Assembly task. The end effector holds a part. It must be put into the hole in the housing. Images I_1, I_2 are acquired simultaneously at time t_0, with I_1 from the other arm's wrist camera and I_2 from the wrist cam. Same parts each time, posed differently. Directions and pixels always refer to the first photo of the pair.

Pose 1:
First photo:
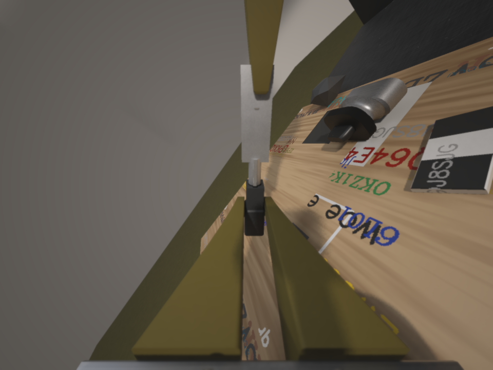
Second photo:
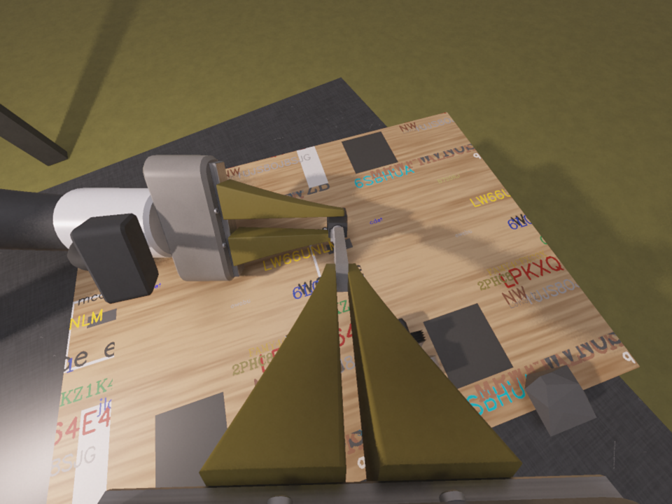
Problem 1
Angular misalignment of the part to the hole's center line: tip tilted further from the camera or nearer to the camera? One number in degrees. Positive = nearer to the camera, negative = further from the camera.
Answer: 0
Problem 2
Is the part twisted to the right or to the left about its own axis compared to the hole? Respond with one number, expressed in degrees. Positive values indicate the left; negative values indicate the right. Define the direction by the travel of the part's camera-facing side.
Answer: 0

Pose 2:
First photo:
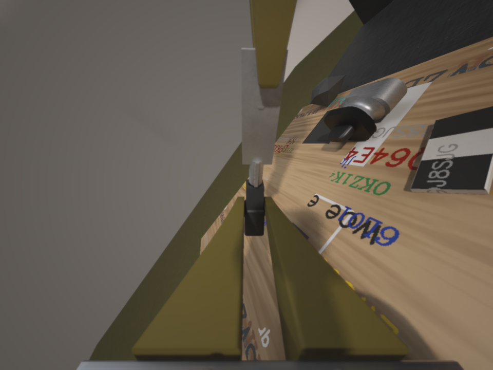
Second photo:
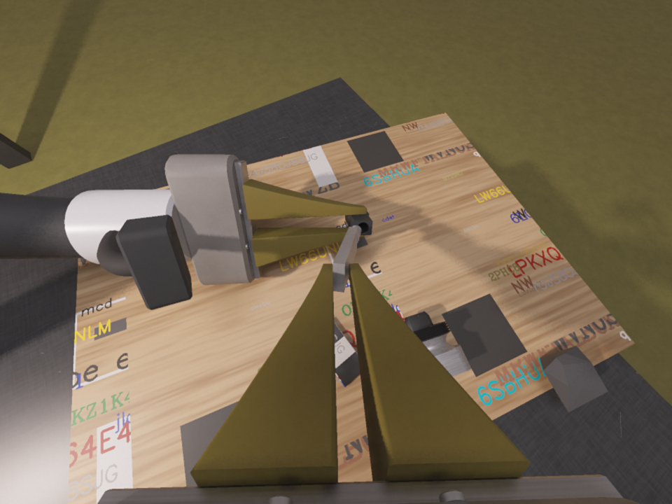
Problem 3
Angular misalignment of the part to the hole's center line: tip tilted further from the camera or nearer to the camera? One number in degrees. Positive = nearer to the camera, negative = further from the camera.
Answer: -18
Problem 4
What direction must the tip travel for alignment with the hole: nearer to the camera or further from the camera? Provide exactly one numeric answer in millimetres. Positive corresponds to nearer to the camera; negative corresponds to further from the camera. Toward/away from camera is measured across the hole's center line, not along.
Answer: -7.5
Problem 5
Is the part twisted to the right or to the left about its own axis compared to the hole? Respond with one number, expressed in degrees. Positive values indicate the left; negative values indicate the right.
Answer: 0
